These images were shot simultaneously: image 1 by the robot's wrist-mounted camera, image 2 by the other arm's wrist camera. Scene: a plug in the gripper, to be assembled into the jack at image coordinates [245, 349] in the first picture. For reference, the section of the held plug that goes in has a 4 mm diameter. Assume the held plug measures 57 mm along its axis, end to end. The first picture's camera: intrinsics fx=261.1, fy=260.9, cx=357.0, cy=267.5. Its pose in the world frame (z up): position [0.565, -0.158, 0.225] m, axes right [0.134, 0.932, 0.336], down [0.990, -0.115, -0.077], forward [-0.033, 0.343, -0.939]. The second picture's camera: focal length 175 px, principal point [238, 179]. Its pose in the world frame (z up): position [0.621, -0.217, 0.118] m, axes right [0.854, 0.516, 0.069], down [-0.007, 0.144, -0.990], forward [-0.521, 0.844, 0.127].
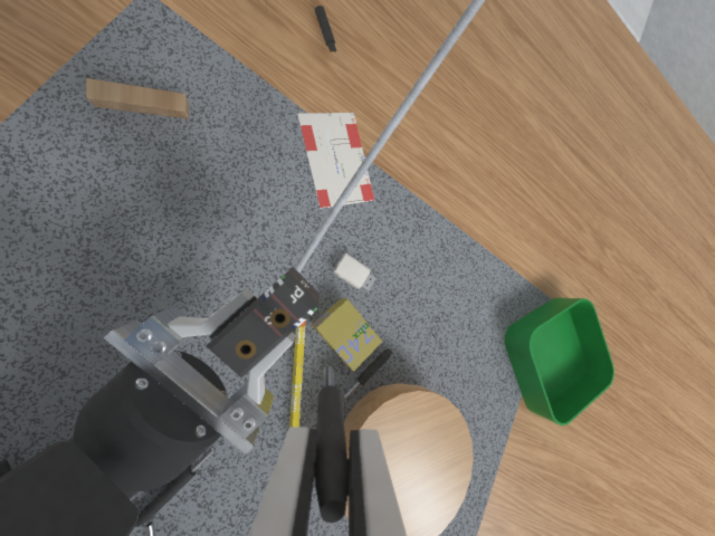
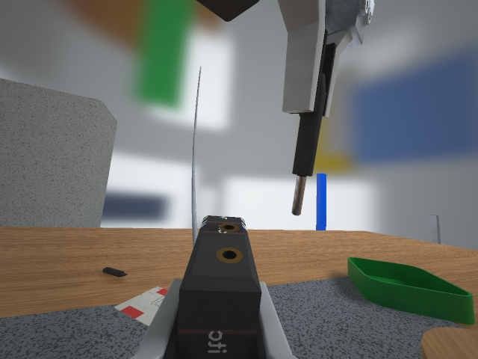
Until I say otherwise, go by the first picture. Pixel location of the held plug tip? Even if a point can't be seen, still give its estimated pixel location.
[328, 370]
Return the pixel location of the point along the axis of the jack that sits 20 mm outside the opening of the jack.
[229, 374]
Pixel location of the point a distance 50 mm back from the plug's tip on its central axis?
[332, 480]
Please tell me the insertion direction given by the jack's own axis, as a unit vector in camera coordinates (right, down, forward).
[-0.12, -0.13, 0.98]
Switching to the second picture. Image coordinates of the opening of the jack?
[229, 254]
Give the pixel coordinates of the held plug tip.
[295, 214]
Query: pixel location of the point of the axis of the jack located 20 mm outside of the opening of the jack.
[235, 194]
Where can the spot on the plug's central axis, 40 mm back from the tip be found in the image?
[310, 121]
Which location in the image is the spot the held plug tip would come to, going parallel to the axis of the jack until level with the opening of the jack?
[293, 229]
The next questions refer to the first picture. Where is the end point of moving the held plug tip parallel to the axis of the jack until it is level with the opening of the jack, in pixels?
[328, 361]
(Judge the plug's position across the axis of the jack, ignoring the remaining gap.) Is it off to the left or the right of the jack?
right
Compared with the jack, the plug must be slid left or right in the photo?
Left
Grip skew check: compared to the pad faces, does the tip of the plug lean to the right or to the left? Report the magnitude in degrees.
Left, 3.9 deg
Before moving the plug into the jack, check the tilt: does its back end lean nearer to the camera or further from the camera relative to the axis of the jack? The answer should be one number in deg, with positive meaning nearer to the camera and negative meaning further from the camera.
0.0
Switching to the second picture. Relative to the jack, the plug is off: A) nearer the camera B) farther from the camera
B
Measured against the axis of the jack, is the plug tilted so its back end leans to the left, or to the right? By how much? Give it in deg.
0.0 deg
